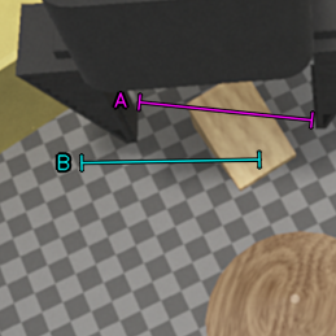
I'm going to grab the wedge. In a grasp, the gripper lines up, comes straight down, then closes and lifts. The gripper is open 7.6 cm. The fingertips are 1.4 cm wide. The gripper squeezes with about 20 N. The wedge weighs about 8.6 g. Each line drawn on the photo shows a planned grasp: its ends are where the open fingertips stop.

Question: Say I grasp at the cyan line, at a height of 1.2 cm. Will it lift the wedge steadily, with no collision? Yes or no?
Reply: No
